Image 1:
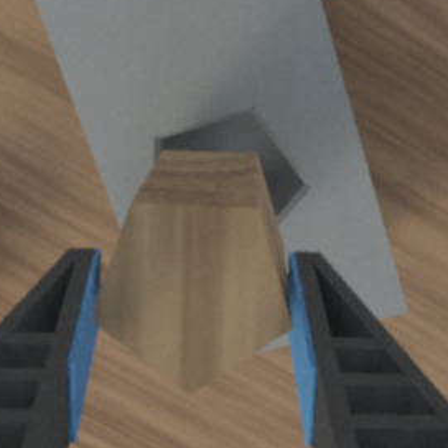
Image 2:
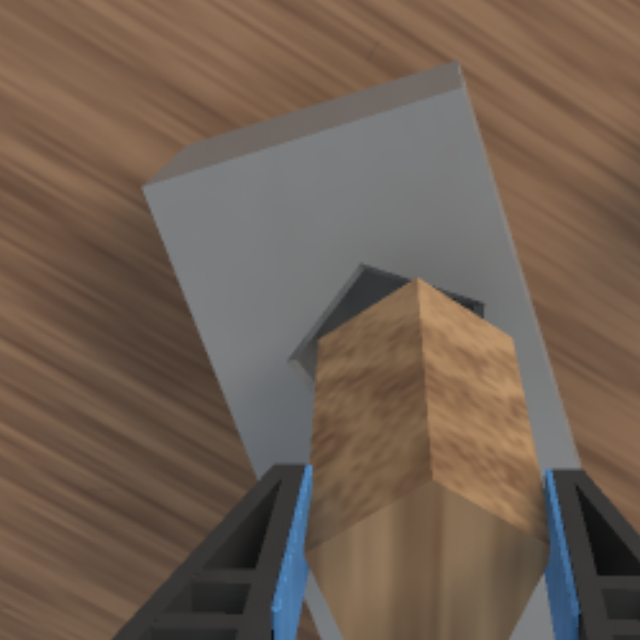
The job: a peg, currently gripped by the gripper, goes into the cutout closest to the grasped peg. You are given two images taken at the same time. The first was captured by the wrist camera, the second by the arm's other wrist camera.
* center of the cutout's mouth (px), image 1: (225, 185)
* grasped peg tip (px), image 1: (208, 215)
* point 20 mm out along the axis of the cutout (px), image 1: (228, 239)
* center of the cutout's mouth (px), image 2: (395, 362)
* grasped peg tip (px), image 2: (415, 365)
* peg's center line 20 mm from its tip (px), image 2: (422, 464)
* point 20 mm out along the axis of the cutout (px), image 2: (388, 427)
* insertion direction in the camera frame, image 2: [-0.01, -0.29, 0.96]
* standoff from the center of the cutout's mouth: 6.7 mm
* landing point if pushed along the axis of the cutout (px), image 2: (416, 345)
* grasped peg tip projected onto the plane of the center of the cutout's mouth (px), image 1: (207, 198)
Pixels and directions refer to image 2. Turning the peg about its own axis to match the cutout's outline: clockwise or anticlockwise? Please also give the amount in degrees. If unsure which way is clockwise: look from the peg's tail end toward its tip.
19° anticlockwise
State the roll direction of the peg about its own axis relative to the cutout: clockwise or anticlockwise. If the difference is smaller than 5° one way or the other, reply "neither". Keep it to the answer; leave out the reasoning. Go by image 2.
clockwise
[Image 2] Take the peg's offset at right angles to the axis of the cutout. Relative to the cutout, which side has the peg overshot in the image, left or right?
Right
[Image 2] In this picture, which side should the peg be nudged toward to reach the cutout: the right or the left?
It should be nudged toward the left.
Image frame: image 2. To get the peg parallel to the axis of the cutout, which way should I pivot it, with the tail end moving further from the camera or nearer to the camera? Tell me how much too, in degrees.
11° nearer
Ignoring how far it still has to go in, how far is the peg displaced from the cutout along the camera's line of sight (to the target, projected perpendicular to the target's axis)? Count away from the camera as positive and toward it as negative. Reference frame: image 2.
-2.7 mm
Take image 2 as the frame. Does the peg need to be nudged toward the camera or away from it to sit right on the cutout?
Away from it
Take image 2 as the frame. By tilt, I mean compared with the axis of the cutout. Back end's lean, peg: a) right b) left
a
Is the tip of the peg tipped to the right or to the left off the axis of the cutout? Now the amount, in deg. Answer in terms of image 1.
3° right
